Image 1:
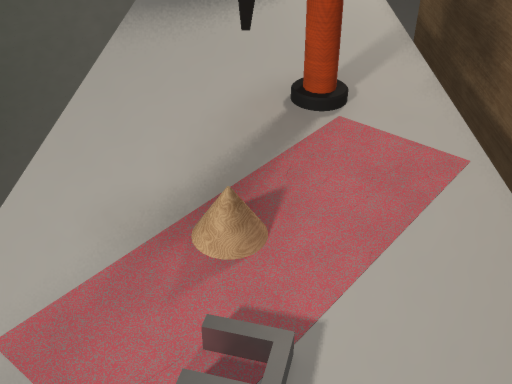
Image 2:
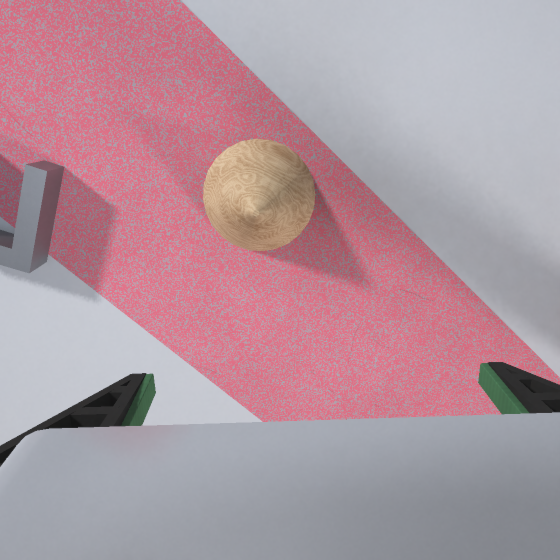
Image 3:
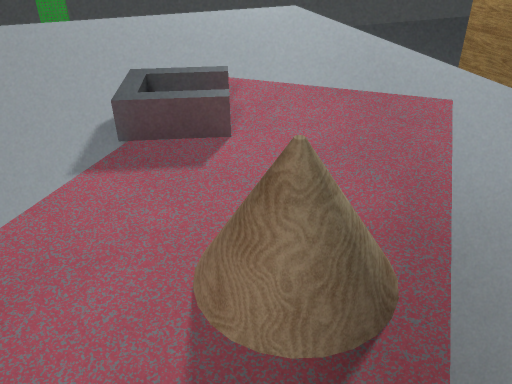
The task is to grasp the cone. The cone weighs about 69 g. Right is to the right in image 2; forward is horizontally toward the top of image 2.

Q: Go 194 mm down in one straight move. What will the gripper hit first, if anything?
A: Nothing
